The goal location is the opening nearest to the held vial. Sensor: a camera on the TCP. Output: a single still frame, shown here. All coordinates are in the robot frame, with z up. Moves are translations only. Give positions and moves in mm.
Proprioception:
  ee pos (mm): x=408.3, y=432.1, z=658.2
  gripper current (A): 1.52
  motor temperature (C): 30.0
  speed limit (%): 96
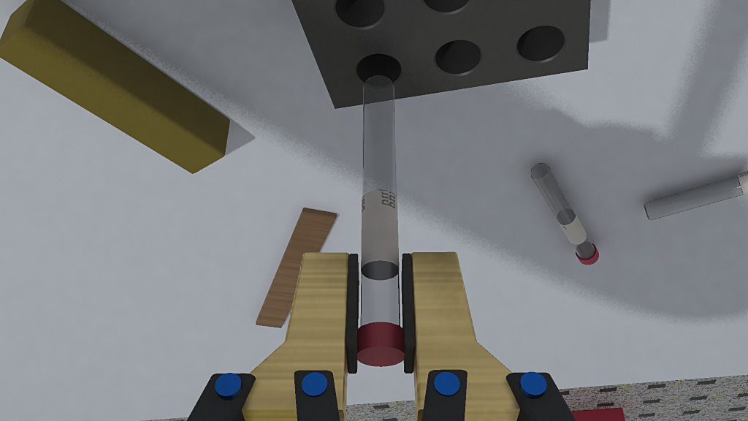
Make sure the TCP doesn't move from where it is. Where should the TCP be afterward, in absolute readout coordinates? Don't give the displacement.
x=408.3, y=432.1, z=658.2

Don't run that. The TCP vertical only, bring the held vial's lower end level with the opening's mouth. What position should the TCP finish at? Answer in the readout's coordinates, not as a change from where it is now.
x=408.3, y=432.1, z=651.2
